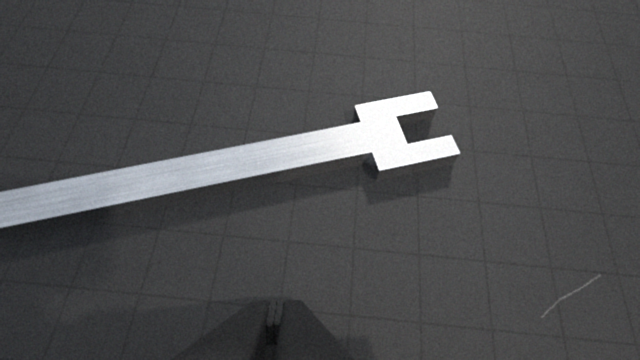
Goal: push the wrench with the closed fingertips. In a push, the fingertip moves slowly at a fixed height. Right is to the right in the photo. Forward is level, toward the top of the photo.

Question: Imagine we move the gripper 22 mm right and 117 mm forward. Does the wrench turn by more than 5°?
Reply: Yes.

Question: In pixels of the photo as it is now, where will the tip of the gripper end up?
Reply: (334, 64)

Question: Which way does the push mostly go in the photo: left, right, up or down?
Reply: up
